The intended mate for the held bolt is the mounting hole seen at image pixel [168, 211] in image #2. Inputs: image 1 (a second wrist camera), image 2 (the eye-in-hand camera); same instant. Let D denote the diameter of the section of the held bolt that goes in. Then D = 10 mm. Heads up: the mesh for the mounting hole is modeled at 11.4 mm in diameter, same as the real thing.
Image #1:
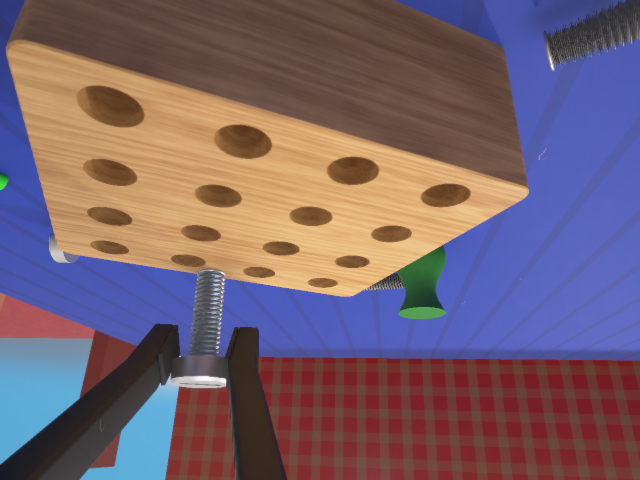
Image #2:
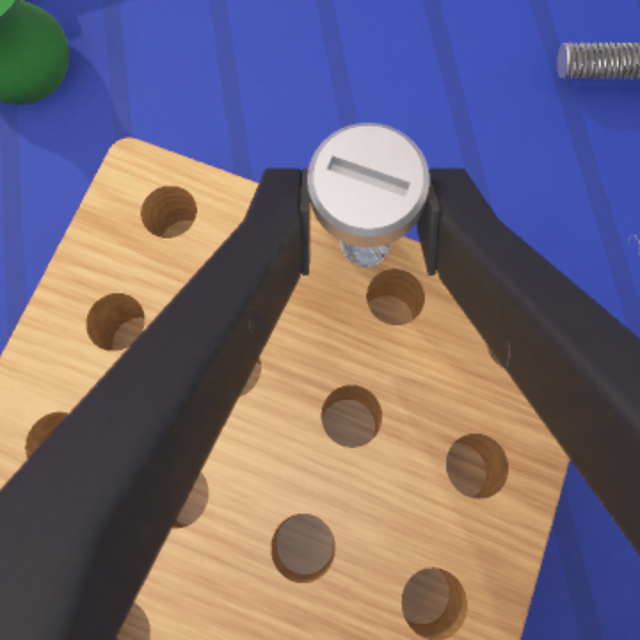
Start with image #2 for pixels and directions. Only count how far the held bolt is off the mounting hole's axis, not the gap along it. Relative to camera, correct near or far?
Far
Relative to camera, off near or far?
Near
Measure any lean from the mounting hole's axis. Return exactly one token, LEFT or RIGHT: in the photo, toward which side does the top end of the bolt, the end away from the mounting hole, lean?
LEFT
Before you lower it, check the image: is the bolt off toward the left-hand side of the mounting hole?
No
